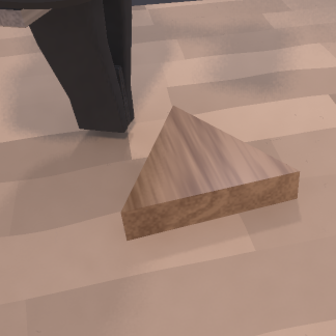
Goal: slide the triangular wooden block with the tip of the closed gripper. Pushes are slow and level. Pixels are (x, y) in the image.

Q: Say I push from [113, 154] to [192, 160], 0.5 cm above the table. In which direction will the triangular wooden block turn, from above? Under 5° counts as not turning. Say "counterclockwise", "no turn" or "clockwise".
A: clockwise
